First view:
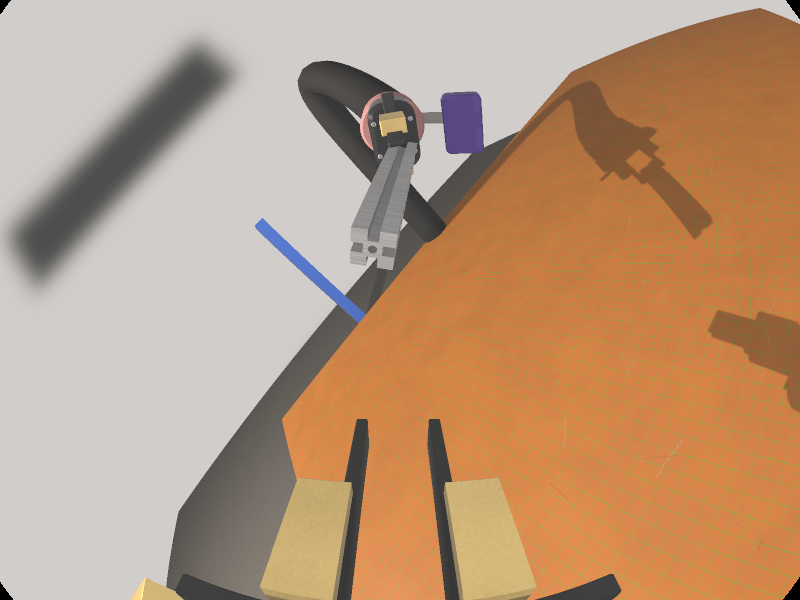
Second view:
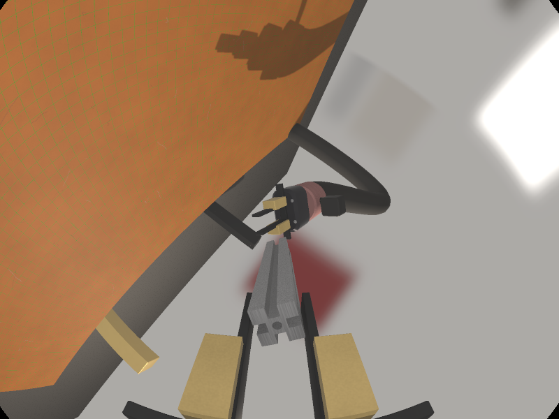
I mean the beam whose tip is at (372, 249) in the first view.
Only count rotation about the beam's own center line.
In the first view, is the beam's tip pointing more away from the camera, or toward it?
toward
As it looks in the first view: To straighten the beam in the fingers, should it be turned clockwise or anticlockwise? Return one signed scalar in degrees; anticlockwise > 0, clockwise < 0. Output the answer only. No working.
16
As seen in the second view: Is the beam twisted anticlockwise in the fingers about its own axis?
yes
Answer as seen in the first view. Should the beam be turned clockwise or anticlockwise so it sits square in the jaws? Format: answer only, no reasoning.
anticlockwise
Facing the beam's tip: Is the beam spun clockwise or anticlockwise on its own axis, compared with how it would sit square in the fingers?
clockwise
